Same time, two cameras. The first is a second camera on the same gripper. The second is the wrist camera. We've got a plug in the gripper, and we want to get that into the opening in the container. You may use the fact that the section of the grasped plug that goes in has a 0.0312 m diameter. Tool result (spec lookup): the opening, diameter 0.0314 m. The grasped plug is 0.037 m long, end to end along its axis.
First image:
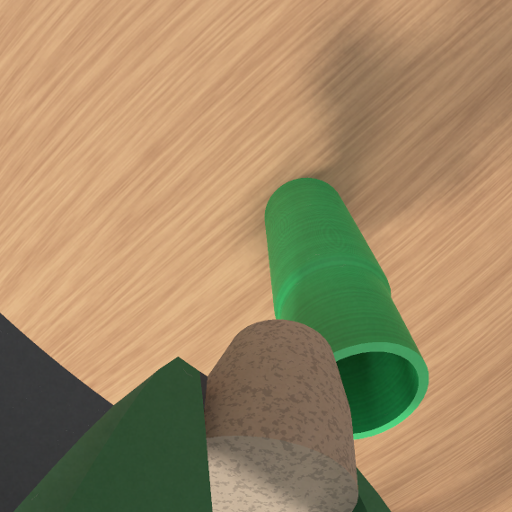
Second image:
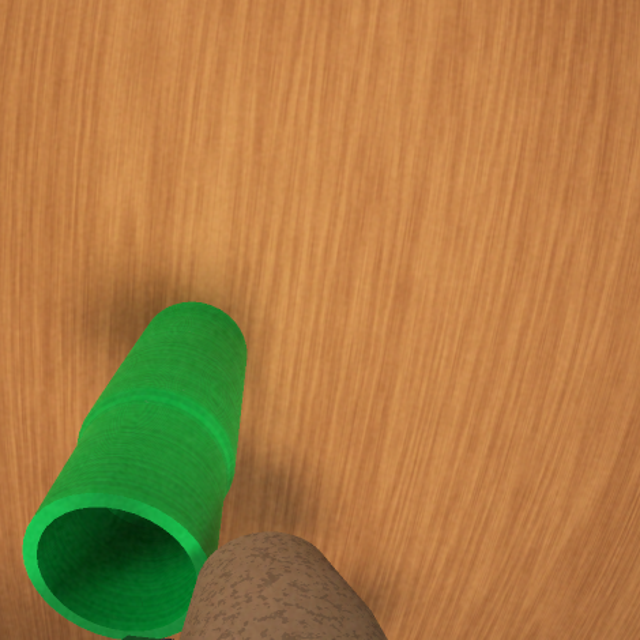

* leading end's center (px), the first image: [280, 362]
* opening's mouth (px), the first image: [361, 396]
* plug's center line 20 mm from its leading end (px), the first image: [270, 425]
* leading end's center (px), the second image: [264, 589]
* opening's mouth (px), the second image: [115, 574]
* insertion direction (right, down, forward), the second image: [-0.02, -0.27, 0.96]
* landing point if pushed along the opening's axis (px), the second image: [265, 575]
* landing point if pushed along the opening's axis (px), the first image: [279, 351]
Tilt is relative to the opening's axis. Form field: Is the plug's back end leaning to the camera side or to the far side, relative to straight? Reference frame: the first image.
The back end leans 3° to the camera side.
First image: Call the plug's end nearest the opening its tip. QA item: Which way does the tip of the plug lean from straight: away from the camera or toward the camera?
The tip leans 3° away from the camera.
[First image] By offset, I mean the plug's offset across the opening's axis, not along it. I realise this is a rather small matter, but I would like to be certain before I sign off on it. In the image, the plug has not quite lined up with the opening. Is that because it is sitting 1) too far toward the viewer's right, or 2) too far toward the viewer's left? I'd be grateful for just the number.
2
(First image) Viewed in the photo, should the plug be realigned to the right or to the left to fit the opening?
Right
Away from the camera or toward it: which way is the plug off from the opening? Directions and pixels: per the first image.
toward
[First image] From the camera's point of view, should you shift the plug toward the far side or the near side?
The far side
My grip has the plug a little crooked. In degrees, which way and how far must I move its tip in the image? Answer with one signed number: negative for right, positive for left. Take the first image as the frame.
9°
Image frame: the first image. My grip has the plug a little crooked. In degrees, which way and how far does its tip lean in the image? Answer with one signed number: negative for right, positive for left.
-9°
